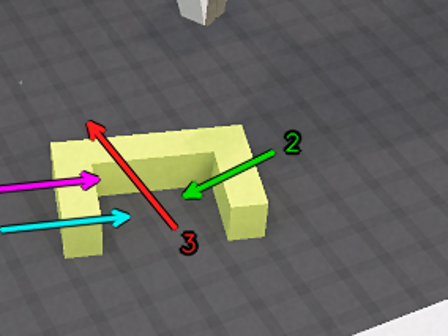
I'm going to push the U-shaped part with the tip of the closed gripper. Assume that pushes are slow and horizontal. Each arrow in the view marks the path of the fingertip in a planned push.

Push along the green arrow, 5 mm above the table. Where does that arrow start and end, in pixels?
From (272, 152) to (185, 195)

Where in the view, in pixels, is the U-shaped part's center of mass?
(153, 179)

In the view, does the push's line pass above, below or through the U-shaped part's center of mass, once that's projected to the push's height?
Below it

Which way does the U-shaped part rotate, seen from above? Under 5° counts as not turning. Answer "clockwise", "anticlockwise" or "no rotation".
clockwise
